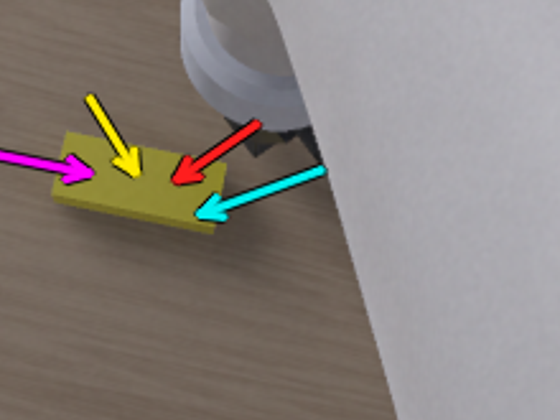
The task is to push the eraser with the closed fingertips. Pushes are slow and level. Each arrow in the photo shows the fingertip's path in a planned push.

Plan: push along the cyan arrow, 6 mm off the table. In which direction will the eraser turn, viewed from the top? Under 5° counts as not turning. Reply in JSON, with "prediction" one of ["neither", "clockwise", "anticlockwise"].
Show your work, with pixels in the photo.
The push goes from (321, 170) to (200, 214).
In the photo, it goes mostly left.
The center of mass is at (139, 182).
The push's line passes below the center of mass.
Pushing left, below the center of mass, turns it clockwise.
Answer: {"prediction": "clockwise"}
